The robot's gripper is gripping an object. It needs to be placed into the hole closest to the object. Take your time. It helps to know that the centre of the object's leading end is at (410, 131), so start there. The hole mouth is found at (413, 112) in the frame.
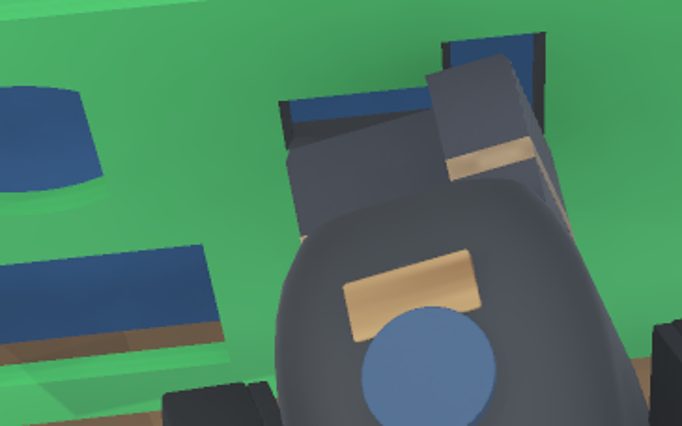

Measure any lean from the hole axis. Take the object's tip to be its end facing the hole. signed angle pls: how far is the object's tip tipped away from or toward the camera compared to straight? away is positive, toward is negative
-5°
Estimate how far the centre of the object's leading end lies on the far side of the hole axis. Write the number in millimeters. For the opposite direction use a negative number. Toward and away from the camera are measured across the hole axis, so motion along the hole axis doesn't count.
-0.5
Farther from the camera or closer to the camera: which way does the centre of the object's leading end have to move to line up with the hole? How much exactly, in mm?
Farther, 0.5 mm
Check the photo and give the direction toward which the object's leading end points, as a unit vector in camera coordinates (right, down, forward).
[-0.22, -0.84, 0.49]
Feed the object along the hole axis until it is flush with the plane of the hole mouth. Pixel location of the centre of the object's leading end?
(408, 111)
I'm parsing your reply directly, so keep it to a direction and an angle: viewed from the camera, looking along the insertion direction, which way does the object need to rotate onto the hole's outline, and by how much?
clockwise 11°
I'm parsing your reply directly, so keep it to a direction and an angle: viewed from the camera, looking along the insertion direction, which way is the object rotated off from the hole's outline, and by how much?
counterclockwise 11°
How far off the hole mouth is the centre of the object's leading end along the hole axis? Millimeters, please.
2.6 mm
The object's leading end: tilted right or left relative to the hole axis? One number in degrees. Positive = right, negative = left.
-6
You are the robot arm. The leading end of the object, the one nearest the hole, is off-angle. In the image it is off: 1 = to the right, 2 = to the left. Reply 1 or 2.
2
